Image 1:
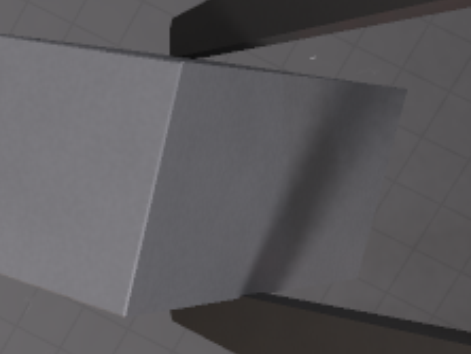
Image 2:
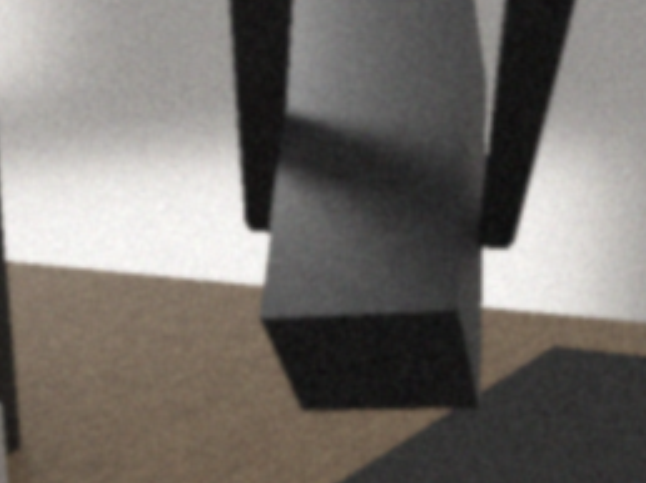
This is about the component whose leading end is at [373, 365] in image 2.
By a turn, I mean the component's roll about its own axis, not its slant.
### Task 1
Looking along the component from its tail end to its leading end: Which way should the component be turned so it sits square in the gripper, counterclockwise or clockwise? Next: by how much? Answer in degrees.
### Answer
13 degrees counterclockwise
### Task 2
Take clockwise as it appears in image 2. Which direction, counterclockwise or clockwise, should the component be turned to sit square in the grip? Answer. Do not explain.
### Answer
clockwise
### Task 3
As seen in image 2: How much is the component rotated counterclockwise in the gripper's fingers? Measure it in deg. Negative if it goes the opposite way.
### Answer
13
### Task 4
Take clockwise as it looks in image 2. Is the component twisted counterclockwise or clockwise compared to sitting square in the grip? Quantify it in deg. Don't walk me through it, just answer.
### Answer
13 degrees counterclockwise
